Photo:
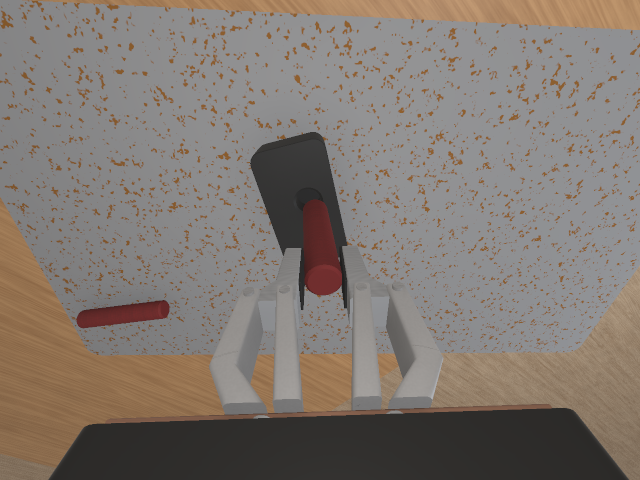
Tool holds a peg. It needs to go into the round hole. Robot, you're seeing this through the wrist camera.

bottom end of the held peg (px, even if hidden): [315, 210]
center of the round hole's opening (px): [308, 201]
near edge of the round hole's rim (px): [308, 189]
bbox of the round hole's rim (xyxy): [295, 189, 320, 213]
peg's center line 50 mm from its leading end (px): [318, 241]
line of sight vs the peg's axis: 23°
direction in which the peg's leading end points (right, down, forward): [-0.06, -0.49, 0.87]
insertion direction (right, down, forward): [-0.03, -0.49, 0.87]
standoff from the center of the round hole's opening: 3.6 mm
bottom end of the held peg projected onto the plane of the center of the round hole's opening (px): [314, 208]
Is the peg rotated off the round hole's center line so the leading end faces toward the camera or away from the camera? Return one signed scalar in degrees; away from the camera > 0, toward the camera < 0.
0
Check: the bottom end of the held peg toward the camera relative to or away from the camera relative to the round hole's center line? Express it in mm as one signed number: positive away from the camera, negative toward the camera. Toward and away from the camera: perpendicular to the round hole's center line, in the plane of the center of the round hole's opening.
6.0
